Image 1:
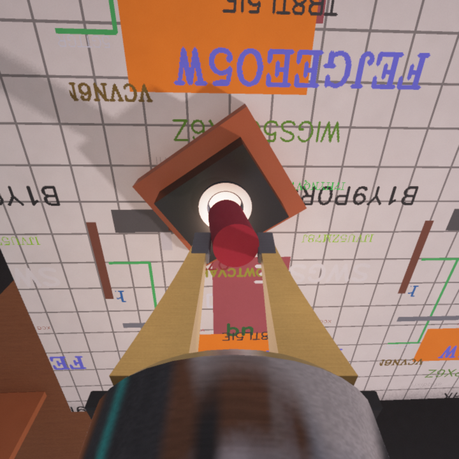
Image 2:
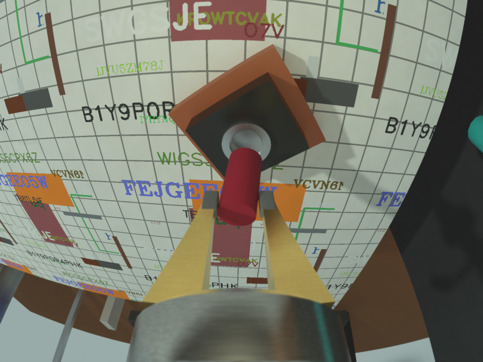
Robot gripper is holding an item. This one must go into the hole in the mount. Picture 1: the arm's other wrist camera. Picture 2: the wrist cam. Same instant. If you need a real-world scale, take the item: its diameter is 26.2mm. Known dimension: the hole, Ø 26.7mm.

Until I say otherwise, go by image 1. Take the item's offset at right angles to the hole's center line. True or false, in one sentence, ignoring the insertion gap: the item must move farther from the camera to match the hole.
True, it must move farther from the camera.
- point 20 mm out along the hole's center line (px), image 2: [245, 158]
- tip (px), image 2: [245, 160]
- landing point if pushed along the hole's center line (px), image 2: [246, 147]
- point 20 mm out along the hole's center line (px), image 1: [226, 219]
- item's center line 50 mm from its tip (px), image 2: [237, 210]
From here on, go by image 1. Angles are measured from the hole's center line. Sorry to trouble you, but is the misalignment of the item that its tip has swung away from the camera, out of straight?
Yes
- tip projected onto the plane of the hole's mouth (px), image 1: [225, 205]
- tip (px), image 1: [225, 216]
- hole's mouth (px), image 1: [225, 208]
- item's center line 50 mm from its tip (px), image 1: [235, 243]
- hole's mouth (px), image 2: [246, 145]
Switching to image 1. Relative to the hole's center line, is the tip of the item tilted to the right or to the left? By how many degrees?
left, 5°
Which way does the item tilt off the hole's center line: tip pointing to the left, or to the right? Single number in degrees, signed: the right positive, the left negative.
-5
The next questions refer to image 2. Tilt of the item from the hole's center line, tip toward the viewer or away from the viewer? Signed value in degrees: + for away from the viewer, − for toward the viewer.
-9
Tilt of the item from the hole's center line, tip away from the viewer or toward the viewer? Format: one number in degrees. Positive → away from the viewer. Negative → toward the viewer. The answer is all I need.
-9
